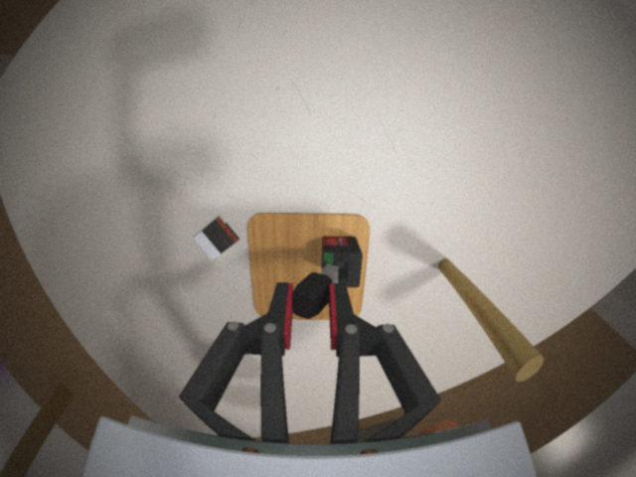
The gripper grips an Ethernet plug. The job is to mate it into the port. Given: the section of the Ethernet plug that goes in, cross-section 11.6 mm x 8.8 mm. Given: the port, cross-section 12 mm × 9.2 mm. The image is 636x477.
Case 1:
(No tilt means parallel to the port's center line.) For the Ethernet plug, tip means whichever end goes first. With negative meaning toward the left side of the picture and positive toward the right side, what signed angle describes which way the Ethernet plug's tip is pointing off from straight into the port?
+27°

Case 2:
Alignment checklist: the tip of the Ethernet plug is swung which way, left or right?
right

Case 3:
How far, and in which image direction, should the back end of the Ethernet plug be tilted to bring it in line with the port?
27° to the right

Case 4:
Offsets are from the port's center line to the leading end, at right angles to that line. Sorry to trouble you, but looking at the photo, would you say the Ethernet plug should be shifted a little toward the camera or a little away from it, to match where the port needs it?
away

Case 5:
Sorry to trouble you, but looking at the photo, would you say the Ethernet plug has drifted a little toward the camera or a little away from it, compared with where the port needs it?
toward

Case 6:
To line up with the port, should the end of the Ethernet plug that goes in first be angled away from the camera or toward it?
toward

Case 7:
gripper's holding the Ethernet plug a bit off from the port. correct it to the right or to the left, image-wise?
to the right
